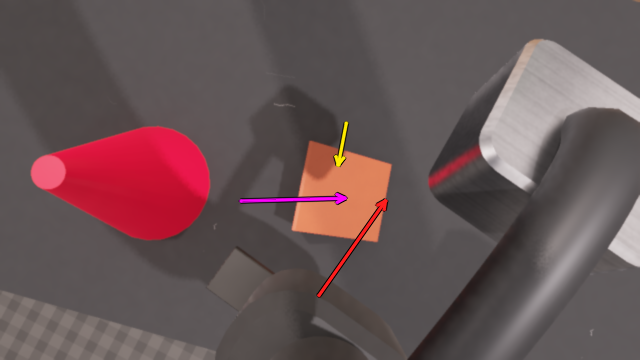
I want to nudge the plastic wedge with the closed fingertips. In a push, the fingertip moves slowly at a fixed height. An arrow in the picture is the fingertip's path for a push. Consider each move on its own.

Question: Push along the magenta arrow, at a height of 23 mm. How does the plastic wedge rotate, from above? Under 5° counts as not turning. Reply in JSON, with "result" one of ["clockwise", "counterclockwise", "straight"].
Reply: {"result": "counterclockwise"}

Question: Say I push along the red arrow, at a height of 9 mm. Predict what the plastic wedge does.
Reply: It slides, and turns counterclockwise by about 40° (seen from above).
